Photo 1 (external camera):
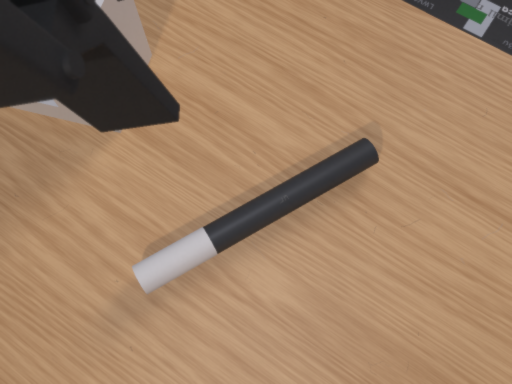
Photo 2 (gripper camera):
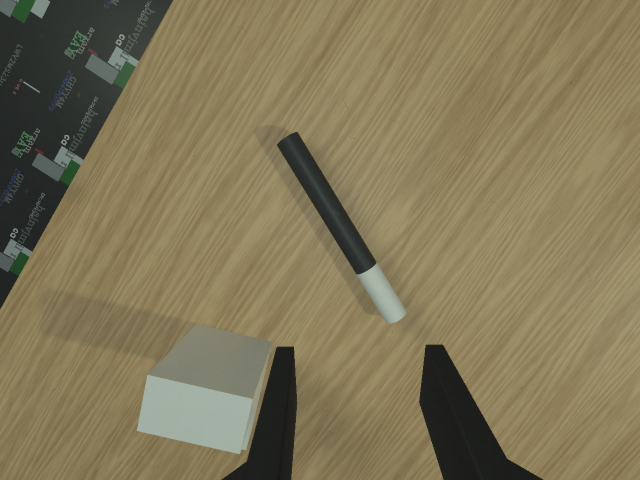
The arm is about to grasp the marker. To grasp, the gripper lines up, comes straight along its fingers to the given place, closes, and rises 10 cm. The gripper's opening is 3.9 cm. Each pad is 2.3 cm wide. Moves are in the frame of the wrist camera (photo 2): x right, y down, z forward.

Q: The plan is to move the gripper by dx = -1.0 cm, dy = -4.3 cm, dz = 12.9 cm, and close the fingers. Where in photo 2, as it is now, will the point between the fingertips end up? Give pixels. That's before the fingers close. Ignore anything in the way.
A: [322, 237]

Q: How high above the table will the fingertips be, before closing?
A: 0.9 cm

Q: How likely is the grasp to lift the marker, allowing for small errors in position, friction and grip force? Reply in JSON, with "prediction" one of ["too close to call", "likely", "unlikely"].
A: {"prediction": "unlikely"}
